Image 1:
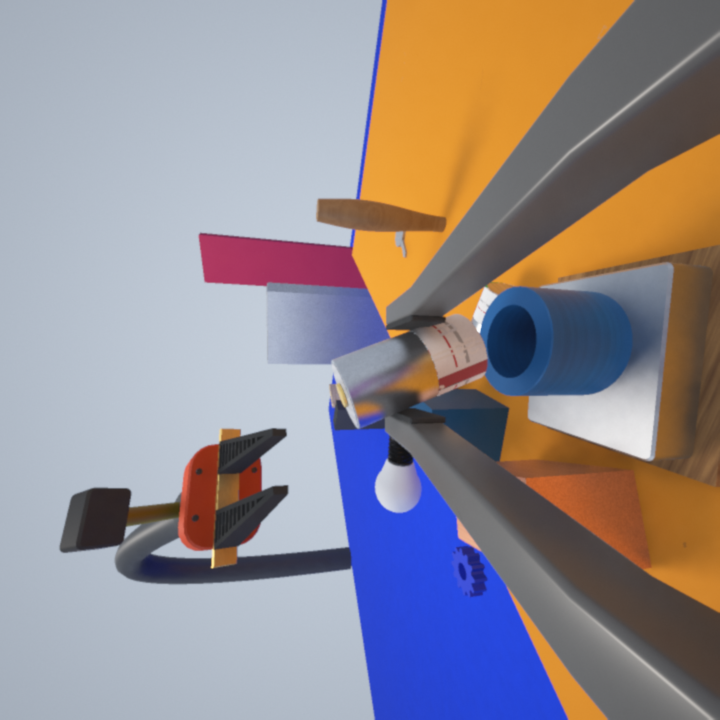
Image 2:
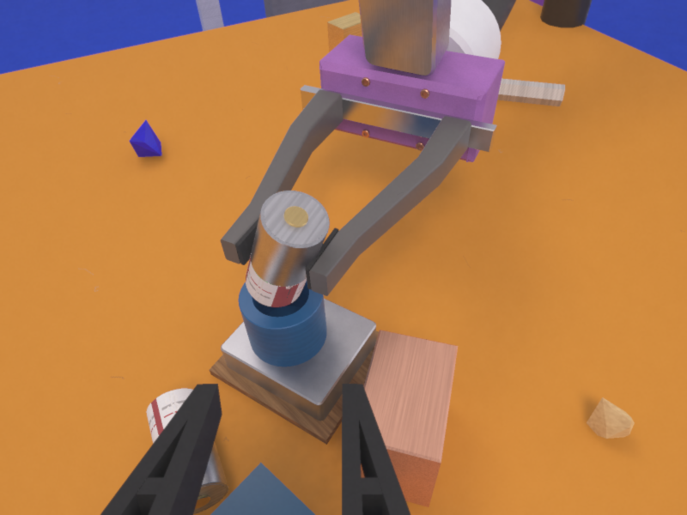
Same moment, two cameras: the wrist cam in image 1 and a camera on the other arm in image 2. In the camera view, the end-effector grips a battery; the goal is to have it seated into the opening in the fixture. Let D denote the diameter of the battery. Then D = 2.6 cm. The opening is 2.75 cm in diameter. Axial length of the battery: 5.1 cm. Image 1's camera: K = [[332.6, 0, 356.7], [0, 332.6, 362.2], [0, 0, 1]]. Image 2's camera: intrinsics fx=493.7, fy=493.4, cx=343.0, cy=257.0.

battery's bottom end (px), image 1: (466, 346)
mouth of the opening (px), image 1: (509, 341)
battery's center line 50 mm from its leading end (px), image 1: (344, 394)
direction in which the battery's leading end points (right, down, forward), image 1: [0.92, -0.35, 0.18]
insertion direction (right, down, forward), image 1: [0.97, 0.01, 0.23]
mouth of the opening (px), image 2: (280, 294)
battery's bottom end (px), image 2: (274, 281)
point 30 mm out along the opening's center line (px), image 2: (272, 250)
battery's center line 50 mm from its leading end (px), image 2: (295, 217)
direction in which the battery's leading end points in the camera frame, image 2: [-0.27, 0.51, 0.82]
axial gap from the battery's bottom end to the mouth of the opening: 15.1 mm
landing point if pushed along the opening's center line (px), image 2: (278, 302)
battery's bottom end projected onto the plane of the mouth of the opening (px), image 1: (500, 347)
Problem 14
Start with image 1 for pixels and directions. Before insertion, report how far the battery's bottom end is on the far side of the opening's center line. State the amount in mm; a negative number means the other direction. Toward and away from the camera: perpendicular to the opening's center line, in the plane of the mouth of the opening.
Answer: 4.6
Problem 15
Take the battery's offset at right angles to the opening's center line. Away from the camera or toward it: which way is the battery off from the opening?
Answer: away
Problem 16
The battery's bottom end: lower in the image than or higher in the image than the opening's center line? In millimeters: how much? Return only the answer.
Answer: lower, 2.2 mm
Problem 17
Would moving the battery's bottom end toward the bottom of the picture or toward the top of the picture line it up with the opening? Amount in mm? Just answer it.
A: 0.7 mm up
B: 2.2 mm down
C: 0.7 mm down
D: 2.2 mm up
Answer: D
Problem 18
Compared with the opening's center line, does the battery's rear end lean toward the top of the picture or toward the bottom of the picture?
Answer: down
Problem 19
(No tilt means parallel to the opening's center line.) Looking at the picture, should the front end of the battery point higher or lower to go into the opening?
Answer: lower
